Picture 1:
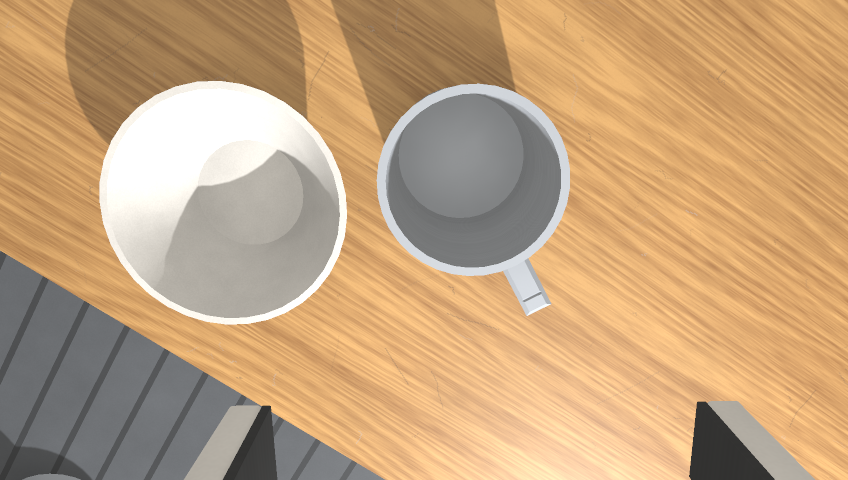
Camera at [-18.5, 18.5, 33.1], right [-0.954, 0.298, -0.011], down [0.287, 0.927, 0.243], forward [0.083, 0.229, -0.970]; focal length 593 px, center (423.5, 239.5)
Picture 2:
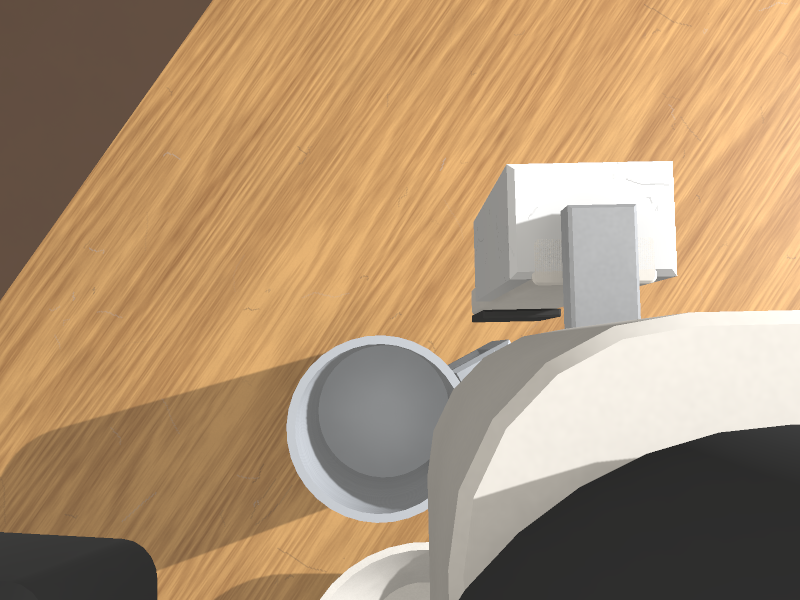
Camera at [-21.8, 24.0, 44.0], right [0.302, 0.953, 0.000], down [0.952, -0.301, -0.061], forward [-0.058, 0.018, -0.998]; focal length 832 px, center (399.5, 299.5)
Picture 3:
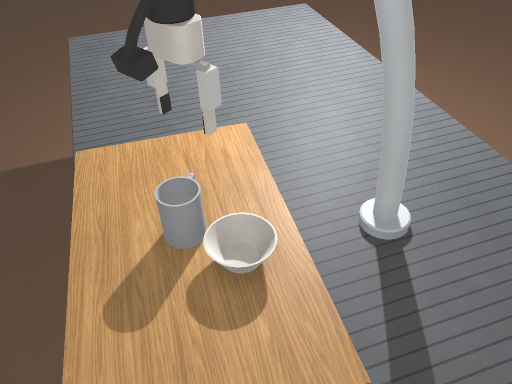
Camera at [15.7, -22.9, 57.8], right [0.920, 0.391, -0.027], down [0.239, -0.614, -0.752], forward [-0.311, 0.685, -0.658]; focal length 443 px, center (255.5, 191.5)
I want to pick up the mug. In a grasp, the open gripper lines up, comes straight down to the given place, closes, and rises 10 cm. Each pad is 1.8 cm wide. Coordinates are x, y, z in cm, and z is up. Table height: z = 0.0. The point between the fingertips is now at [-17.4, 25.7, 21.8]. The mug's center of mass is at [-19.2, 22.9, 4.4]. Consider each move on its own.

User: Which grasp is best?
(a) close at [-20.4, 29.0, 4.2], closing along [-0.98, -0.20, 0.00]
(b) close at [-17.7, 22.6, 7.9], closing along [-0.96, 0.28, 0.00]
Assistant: (a)
